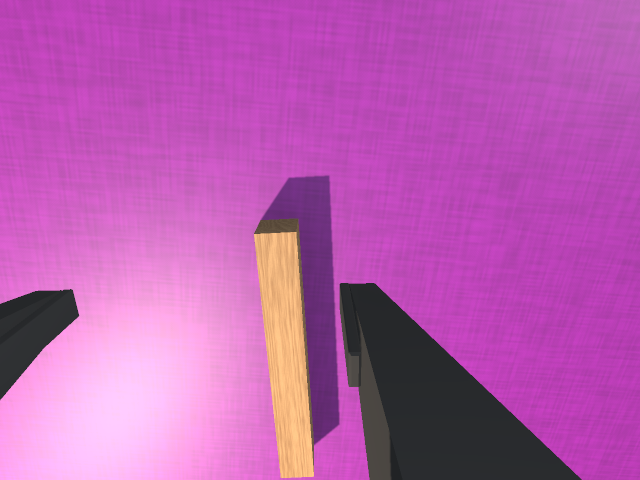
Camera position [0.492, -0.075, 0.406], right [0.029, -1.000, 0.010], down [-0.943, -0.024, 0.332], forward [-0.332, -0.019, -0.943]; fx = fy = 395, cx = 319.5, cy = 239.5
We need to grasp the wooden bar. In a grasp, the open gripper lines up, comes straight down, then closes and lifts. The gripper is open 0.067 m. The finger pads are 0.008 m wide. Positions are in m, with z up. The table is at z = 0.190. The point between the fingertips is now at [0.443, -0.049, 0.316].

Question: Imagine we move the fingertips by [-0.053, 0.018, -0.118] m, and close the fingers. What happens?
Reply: A finger hits the wooden bar on the way in.

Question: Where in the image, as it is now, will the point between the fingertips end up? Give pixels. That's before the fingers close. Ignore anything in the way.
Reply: [235, 284]

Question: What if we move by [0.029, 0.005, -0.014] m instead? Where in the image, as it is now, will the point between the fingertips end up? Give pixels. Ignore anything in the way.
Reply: [197, 174]

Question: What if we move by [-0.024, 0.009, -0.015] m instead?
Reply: [196, 345]

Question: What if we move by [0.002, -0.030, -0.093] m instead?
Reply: [320, 205]
